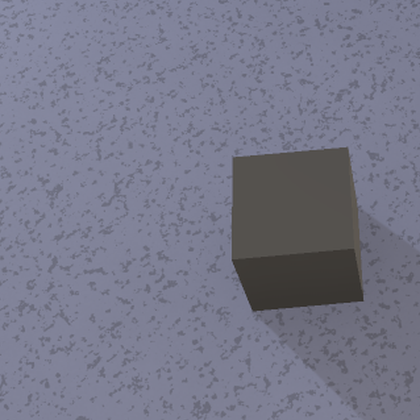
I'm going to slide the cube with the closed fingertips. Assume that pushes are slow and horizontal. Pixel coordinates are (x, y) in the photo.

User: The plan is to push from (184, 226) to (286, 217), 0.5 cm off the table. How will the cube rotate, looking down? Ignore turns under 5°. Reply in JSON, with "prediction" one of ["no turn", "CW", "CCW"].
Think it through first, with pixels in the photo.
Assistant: In the photo, it goes mostly right.
The center of mass is at (299, 230). Projected to the push's height, it's at (304, 248).
The push's line passes above the center of mass.
Pushing right, above the center of mass, turns it clockwise.
Answer: {"prediction": "CW"}
